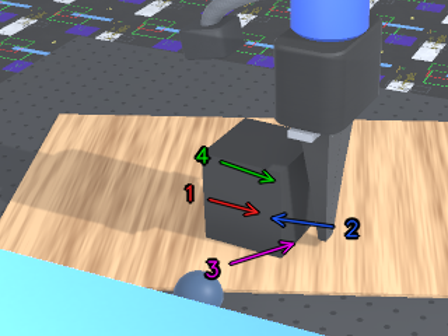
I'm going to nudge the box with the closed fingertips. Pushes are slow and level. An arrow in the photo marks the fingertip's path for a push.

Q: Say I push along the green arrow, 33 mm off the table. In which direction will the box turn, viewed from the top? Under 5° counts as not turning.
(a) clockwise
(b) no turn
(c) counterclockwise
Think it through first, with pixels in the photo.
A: The push goes from (221, 162) to (272, 180).
In the photo, it goes mostly right.
The center of mass is at (262, 186). Projected to the push's height, it's at (263, 191).
The push's line passes above the center of mass.
Pushing right, above the center of mass, turns it clockwise.
Answer: a
